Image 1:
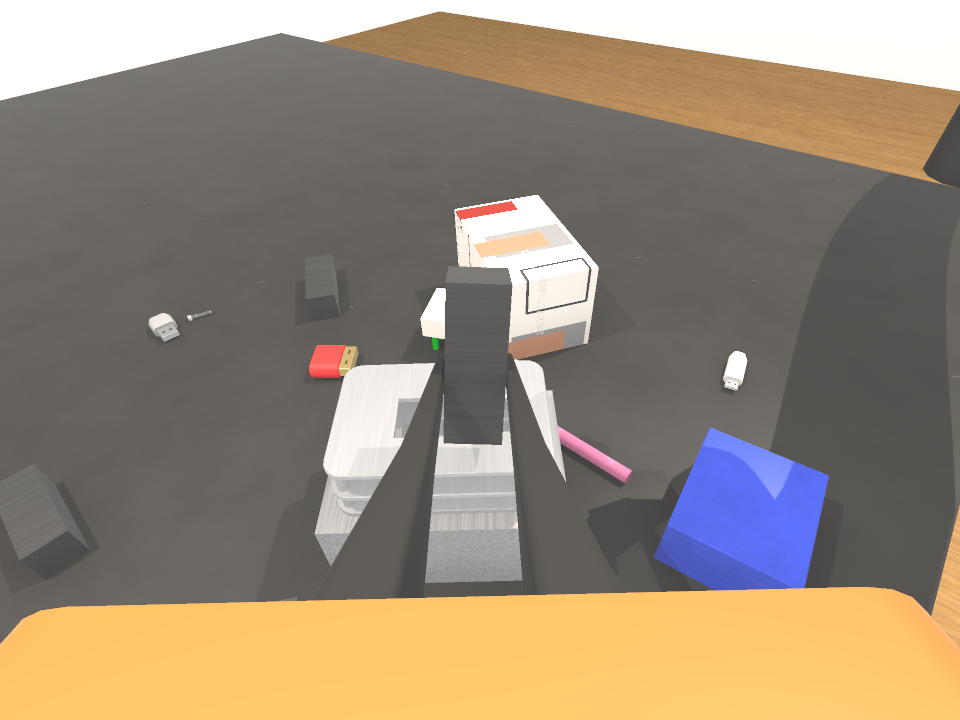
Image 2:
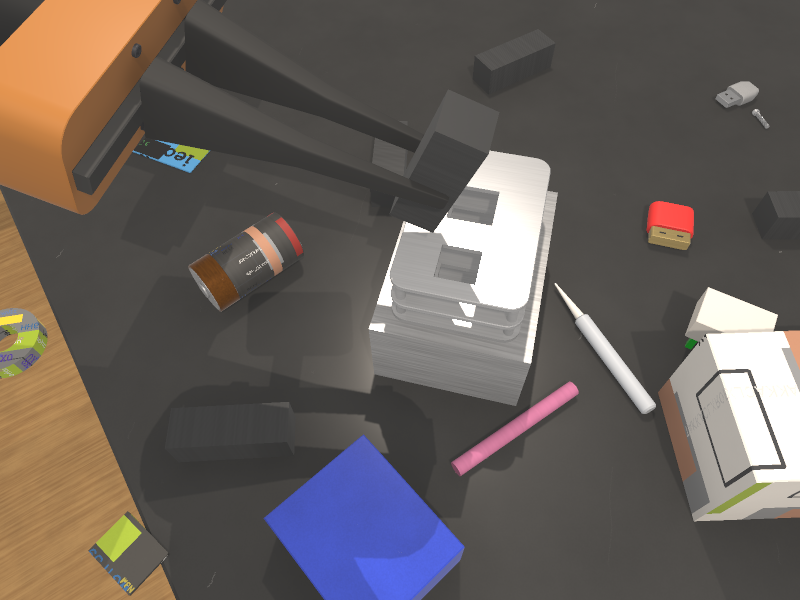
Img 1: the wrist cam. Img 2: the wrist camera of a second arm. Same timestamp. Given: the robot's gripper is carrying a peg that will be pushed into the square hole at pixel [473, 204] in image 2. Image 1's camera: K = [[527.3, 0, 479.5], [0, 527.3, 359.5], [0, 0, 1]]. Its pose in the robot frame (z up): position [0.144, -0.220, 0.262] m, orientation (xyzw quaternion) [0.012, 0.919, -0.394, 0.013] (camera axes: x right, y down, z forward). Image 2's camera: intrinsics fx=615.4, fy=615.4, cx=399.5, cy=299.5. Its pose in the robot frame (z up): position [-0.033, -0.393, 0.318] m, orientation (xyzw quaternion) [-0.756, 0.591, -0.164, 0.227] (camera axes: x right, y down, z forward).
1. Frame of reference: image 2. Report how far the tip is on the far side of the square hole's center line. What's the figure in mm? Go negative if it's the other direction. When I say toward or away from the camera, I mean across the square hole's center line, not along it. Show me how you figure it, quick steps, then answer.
Image 2: tip at (417, 205), square hole at (473, 204)
Image 1: tip at (472, 428), square hole at (421, 416)
Let g be the gap along the axis, d the offset away from image 2's camera, and s the offset to the right in image 2
s ≈ -26.8 mm
In image 2 it looks -3.0 mm out along the axis: 0.66 g + 0.75 d + 0.05 s = -3.0
In image 1 it looks 18.6 mm across the axis (right is positive): -1.0 d + 0.04 s = 18.6
Solving: g = 19.8 mm, d = -19.7 mm
Answer: -19.7
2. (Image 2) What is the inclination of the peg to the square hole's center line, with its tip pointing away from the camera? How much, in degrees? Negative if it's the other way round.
8
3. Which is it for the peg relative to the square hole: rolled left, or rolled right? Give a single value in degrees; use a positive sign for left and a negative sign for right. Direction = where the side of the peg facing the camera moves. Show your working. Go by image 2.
Across its tip, its midline runs from (395, 196) to (438, 214)
Matched to the square hole, that would run from (395, 196) to (438, 214)
So it's rolled about 0°
Answer: 0
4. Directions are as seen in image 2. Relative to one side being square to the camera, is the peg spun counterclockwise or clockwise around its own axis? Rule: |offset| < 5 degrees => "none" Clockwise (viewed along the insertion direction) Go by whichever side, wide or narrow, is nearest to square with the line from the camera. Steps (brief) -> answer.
Across its tip, its midline runs from (395, 196) to (438, 214)
Square to the camera, that would run from (397, 192) to (437, 217)
So it's rolled about 11° counterclockwise
Answer: Counterclockwise
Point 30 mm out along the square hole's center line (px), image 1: (413, 368)
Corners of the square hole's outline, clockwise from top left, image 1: (398, 398), (448, 397), (446, 436), (393, 438)
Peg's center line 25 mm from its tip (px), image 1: (475, 370)
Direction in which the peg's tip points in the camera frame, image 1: [-0.04, 0.91, 0.41]
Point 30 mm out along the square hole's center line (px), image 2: (478, 160)
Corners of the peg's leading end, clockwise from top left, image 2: (401, 178), (443, 195), (433, 232), (389, 215)
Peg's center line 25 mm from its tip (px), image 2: (435, 175)
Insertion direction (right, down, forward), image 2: [0.02, 0.54, 0.84]
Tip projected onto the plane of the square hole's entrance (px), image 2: (416, 231)
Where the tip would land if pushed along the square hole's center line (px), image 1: (474, 458)
